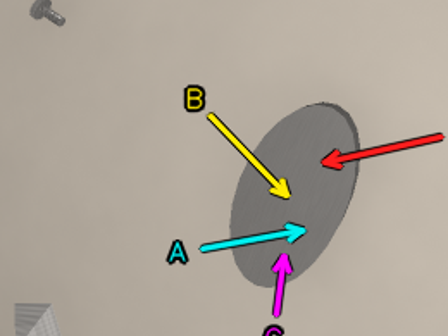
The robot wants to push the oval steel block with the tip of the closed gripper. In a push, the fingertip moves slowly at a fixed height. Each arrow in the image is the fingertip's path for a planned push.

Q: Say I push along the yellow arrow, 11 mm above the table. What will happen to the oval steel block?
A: It slides along with almost no turn.
